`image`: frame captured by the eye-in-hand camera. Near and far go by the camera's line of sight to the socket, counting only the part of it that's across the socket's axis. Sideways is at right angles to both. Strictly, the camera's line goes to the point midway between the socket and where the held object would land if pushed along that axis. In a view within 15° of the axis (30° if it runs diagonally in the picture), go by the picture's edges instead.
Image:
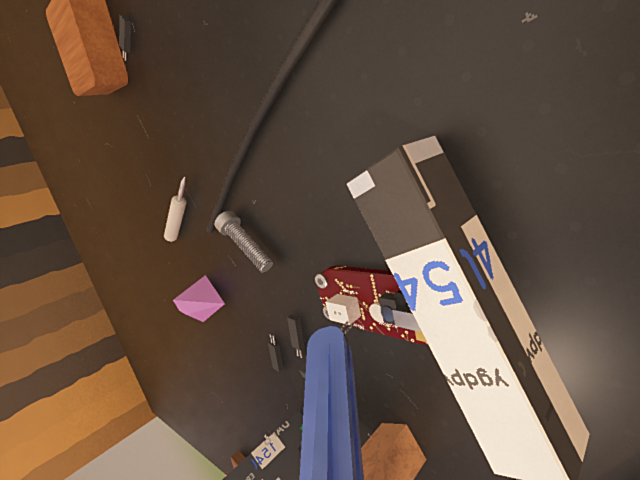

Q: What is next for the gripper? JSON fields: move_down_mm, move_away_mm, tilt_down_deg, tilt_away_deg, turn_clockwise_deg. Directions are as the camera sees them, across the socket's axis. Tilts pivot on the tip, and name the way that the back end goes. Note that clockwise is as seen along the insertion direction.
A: {"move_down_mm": -5.7, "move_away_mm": 7.7, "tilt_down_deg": -12, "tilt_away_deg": -10, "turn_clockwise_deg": -4}
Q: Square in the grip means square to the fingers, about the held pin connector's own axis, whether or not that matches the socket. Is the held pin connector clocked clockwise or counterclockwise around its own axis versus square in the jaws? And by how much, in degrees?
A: Unclear from this view: probably between 20° clockwise and 24° counterclockwise. I'd look again from closer, or from another side.
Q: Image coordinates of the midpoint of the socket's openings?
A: (337, 313)
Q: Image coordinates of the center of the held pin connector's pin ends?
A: (350, 322)
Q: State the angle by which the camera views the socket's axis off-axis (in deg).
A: 53°
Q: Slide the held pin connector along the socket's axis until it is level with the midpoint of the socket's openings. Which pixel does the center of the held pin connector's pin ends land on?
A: (356, 318)
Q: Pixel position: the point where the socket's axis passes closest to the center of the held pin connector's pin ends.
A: (331, 317)
